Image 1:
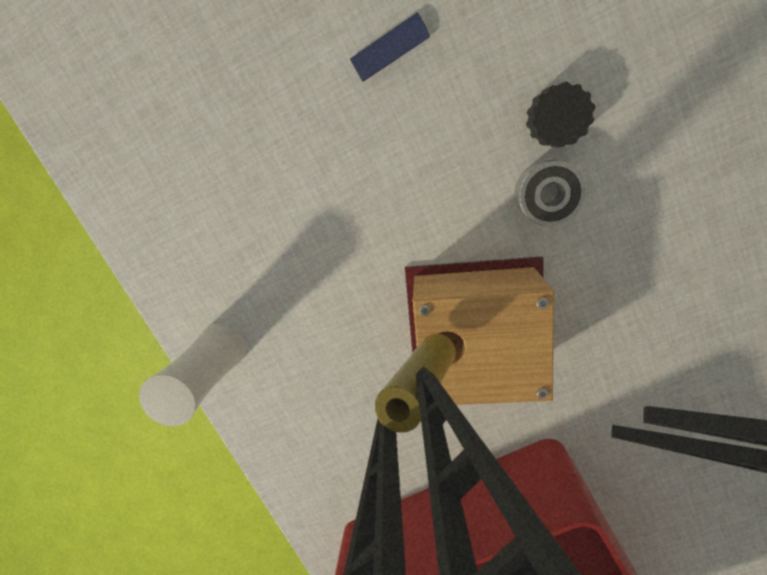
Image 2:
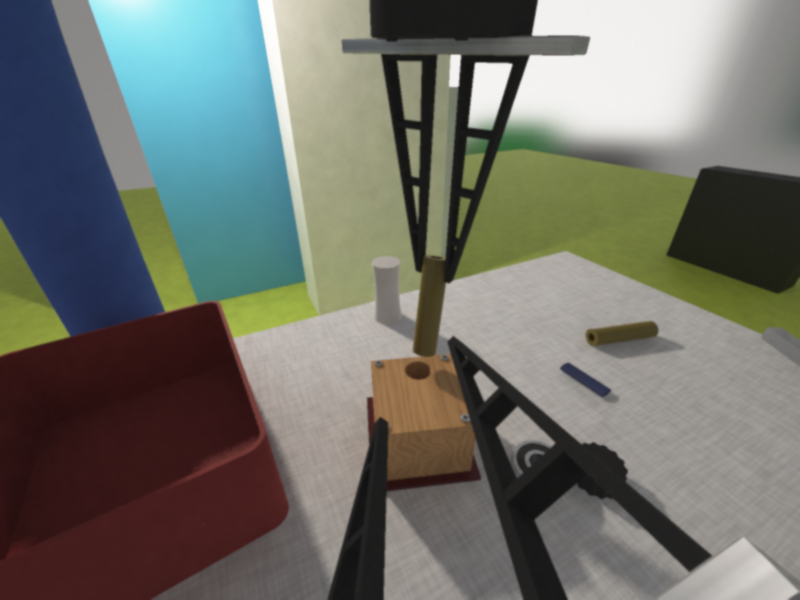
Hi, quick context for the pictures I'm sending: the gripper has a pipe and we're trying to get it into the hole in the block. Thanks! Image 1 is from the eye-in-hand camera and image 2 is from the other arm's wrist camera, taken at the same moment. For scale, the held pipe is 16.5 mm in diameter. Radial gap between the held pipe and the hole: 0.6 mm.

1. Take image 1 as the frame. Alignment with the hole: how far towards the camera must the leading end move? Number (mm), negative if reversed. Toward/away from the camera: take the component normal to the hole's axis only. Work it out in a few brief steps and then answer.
Image 1: leading end at [437, 350], hole at [447, 348]
Image 2: leading end at [424, 351], hole at [418, 370]
Let g be the gap along the axis, d the offset away from image 1's camera, and s the offset to the right in image 1
s ≈ -4.6 mm
In image 1 it looks 0.7 mm out along the axis: 0.42 g + 0.91 d + 0.02 s = 0.7
In image 2 it looks 12.7 mm out along the axis: 0.74 g - 0.13 d - 0.66 s = 12.7
Solving: g = 12.2 mm, d = -4.8 mm
=> -4.8

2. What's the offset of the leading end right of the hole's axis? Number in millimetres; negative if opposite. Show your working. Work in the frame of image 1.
Leading end at [437, 350], hole at [447, 348]
Gap along the axis ≈ 12.2 mm
Pushed straight in, it lands at [436, 340]
Its miss has a component of 9.4 px left
Scale that way ≈ 2.05 px/mm
Offset = 9.4 / 2.05 = 4.6 mm
=> -4.6

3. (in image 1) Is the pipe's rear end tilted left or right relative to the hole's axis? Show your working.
Leading end at [437, 350]
50 mm back along its center line: [409, 392]
If it were straight, that would be at [441, 410]
The difference has a component of 30.1 px left
At about 2.78 px/mm, that's 30.1 / 2.78 = 10.8 mm
Its rear end leans asin(10.8 / 50) = 12° that way, so its leading end points right
=> left

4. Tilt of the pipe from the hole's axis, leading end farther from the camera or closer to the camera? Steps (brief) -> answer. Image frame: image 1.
Leading end at [437, 350]
50 mm back along its center line: [409, 392]
If it were straight, that would be at [441, 410]
The difference has a component of 17.7 px closer to the camera
At about 2.45 px/mm, that's 17.7 / 2.45 = 7.2 mm
Its rear end leans asin(7.2 / 50) = 8° that way, so its leading end points farther from the camera
=> farther

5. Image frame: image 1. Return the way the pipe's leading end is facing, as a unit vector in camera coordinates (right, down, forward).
[0.31, -0.17, 0.93]

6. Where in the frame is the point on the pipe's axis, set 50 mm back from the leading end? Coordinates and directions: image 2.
[433, 280]

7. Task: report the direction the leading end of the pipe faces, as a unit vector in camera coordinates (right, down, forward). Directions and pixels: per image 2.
[-0.10, 0.95, 0.29]

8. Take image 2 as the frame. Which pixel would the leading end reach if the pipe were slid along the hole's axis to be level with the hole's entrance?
[423, 365]
